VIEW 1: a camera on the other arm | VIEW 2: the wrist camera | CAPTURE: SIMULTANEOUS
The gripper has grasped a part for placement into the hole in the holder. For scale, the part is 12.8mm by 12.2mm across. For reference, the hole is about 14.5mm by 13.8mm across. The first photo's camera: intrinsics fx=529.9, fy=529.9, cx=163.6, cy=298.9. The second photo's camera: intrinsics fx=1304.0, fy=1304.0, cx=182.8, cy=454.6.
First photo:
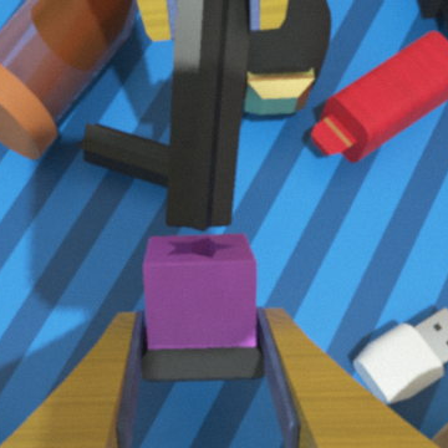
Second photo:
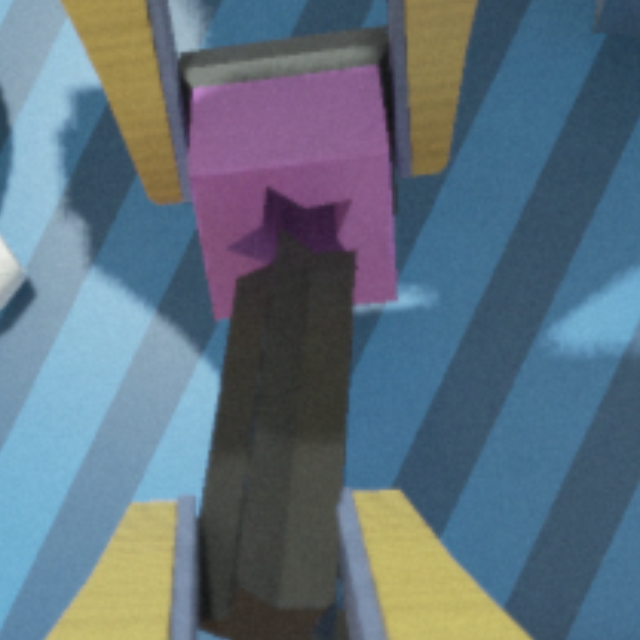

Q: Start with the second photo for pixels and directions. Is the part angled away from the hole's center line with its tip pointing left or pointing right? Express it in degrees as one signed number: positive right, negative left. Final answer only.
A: 5
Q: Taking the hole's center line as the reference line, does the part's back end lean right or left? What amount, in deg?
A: left, 5°
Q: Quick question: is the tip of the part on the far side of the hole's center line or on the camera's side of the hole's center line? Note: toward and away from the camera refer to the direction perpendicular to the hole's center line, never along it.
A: far side
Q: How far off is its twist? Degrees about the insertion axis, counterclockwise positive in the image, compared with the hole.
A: -6
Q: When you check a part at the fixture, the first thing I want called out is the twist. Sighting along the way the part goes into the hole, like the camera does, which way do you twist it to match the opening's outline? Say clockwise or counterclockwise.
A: counterclockwise
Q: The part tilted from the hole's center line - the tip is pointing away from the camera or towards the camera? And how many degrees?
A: 0°
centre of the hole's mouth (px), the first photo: [198, 247]
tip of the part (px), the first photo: [196, 224]
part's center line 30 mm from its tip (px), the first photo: [208, 52]
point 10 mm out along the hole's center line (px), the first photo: [197, 195]
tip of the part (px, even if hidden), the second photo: [302, 277]
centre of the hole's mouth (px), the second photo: [296, 241]
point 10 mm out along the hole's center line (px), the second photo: [299, 301]
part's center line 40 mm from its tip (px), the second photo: [270, 580]
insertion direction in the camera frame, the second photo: [0.04, -0.71, 0.70]
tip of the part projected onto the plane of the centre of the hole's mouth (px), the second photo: [301, 252]
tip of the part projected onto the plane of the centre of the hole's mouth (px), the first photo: [196, 245]
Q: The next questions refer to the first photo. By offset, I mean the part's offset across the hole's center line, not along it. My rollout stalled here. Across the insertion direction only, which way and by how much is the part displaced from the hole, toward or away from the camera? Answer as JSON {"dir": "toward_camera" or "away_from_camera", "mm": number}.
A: {"dir": "away_from_camera", "mm": 1.5}
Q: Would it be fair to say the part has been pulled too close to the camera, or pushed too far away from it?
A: pushed
